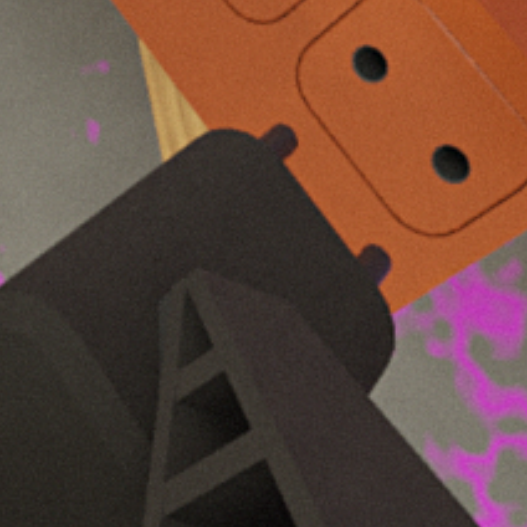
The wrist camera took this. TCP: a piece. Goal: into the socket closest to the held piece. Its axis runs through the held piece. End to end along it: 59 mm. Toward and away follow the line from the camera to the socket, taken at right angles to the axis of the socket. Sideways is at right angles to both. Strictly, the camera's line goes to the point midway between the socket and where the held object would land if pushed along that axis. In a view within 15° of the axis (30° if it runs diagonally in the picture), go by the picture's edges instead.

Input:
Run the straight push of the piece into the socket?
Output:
Yes. It's lined up and straight, so guide it straight in.
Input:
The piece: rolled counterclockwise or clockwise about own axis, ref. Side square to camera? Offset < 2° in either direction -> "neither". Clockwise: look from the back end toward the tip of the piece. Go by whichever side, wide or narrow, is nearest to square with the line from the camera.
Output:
clockwise
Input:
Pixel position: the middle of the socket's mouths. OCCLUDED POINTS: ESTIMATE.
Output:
[409, 113]
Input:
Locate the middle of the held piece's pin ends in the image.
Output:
[330, 196]
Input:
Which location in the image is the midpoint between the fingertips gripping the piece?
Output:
[133, 364]
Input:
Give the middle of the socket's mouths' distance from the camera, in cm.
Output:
17.7 cm
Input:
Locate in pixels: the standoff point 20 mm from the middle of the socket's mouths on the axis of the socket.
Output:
[359, 166]
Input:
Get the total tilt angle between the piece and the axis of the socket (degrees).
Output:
0
